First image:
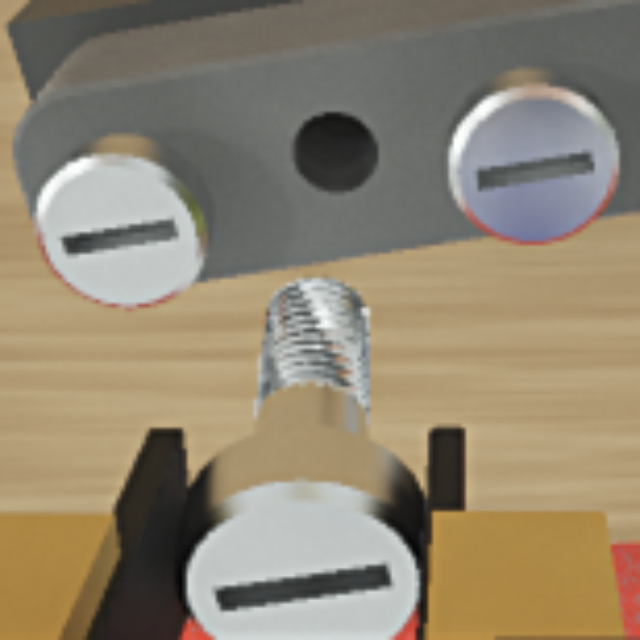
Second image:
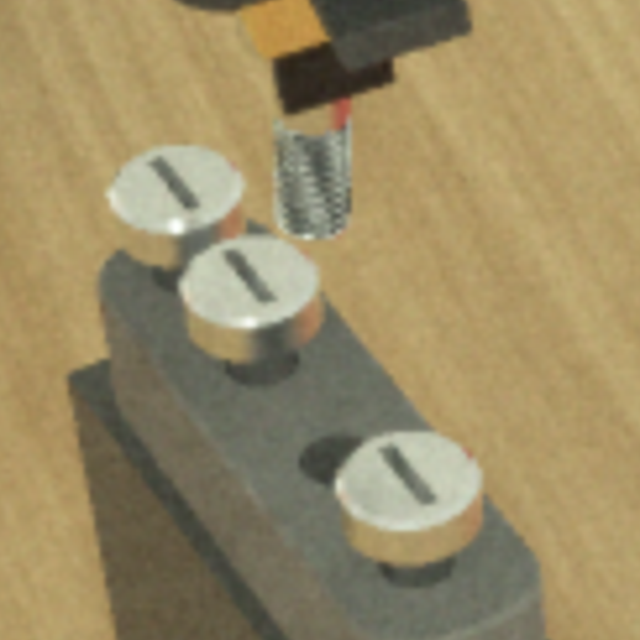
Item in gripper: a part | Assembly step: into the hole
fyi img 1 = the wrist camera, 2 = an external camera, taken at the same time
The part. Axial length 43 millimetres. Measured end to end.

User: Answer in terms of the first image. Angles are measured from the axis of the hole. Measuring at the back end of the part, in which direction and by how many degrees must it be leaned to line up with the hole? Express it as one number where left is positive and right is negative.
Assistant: +3.6°
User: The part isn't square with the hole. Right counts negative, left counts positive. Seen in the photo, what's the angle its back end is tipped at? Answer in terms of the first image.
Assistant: -3.6°
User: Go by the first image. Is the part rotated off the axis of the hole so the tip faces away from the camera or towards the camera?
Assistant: Towards
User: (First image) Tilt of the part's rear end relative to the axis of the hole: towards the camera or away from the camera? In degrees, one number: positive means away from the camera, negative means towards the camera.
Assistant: 5.7
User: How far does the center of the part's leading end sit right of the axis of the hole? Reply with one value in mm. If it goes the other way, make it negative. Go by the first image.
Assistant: 1.3
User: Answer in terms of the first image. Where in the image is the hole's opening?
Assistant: x=335, y=153
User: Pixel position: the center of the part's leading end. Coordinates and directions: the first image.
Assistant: x=317, y=316
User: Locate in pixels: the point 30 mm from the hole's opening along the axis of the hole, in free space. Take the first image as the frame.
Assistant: x=319, y=238
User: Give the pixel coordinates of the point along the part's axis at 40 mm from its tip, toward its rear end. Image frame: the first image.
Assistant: x=304, y=563
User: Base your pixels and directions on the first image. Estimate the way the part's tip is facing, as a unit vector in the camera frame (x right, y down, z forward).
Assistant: [-0.08, -0.56, 0.82]
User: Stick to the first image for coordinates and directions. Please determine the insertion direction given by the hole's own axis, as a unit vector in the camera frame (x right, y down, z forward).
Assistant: [-0.04, -0.47, 0.88]
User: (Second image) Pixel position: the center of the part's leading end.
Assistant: x=313, y=221
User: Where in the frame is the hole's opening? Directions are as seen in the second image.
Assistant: x=337, y=459
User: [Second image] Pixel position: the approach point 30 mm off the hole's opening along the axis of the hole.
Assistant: x=320, y=321
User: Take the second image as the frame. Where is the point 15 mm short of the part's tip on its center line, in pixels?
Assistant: x=312, y=140
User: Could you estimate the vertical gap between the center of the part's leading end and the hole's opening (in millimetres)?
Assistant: 49.2 mm
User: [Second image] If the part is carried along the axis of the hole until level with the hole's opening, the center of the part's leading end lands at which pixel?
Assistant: x=341, y=453
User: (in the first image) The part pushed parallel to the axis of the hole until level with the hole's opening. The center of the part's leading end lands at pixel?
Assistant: x=343, y=160
